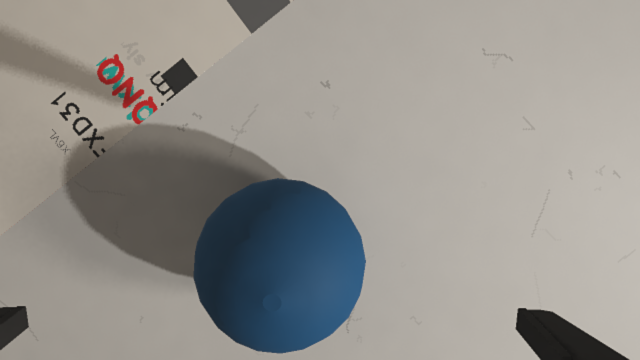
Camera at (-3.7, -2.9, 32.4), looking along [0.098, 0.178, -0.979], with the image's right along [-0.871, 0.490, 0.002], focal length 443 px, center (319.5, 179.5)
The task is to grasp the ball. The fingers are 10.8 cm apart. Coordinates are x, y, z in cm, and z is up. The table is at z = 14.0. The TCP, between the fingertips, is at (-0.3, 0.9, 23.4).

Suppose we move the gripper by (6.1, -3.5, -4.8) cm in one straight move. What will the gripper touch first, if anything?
The ball
